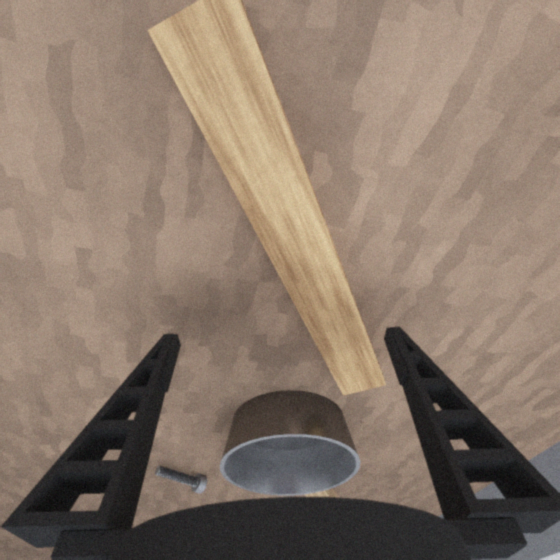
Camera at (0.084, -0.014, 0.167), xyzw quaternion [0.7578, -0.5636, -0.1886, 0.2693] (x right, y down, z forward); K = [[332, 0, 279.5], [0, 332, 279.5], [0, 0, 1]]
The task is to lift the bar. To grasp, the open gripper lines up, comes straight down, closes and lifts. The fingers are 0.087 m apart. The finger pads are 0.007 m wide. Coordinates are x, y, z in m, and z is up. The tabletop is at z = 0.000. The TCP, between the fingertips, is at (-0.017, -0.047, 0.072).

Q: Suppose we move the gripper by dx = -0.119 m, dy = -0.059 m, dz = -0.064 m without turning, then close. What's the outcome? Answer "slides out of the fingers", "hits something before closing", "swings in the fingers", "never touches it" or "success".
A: hits something before closing

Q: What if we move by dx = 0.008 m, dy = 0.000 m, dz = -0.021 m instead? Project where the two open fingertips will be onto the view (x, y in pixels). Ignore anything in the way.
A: (191, 292) and (380, 287)

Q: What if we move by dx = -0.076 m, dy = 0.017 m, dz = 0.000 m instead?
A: (131, 423) and (289, 418)

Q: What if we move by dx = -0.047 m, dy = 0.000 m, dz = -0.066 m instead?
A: (193, 309) and (324, 305)

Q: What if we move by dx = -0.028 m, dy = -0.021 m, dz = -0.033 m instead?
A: (225, 333) and (379, 328)
